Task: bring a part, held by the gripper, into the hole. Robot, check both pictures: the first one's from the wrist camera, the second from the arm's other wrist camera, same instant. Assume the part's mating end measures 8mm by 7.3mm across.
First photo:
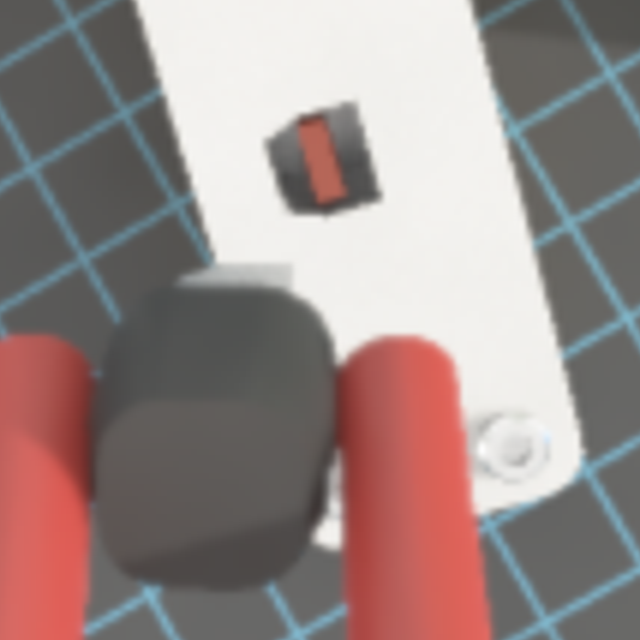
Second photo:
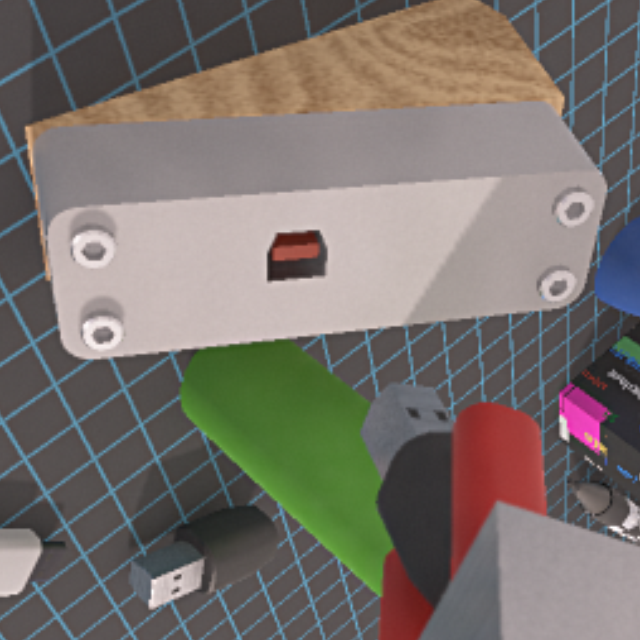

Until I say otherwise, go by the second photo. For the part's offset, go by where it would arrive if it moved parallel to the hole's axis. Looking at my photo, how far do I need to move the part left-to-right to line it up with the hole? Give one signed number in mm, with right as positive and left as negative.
-4.6 mm
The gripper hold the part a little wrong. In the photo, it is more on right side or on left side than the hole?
Right side
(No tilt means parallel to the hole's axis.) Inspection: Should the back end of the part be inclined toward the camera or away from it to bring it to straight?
The back end should be inclined 3° away from the camera.
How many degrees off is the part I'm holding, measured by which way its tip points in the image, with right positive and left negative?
-3°
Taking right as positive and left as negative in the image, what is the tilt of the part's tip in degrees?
-3°
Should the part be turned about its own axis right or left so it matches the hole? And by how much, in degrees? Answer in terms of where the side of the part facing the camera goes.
left, 16 degrees
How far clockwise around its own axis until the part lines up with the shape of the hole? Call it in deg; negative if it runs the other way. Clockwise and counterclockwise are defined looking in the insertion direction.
-16
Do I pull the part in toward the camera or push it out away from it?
Push it out away from the camera, 5.4 mm.
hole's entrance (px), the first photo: (321, 164)
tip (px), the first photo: (236, 322)
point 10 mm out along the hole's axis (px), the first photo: (327, 198)
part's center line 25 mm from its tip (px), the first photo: (207, 467)
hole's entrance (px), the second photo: (297, 255)
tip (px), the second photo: (400, 409)
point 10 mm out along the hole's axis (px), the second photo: (314, 299)
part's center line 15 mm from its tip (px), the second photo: (444, 494)
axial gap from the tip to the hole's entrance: 40.4 mm
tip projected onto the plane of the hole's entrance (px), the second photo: (315, 212)
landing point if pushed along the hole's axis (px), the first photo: (231, 159)
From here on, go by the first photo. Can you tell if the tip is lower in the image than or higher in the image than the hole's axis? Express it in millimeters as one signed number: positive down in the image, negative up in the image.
-0.4
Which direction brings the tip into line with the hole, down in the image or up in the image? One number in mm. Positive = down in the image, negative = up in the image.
0.4
